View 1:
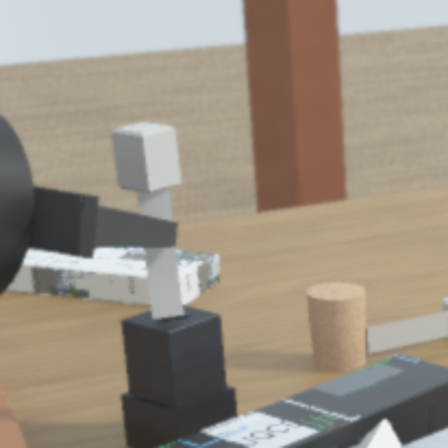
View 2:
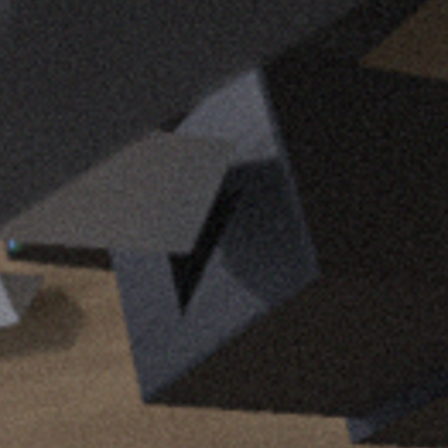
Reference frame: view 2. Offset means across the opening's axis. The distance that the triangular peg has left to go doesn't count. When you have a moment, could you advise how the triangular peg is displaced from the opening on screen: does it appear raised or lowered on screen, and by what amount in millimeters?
Raised, 4.5 mm

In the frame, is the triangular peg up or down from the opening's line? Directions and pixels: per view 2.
It's up from the line in the frame.

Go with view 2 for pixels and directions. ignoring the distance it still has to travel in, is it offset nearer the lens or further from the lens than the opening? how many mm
nearer the lens, 2.0 mm

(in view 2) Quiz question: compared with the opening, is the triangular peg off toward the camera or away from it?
Toward it

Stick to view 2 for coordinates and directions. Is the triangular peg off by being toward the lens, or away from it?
Toward the lens, 2.0 mm.
